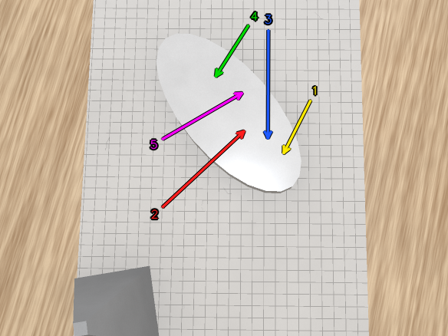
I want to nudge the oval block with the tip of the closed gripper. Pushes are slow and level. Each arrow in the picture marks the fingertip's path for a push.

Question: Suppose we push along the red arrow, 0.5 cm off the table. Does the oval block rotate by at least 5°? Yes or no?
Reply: Yes
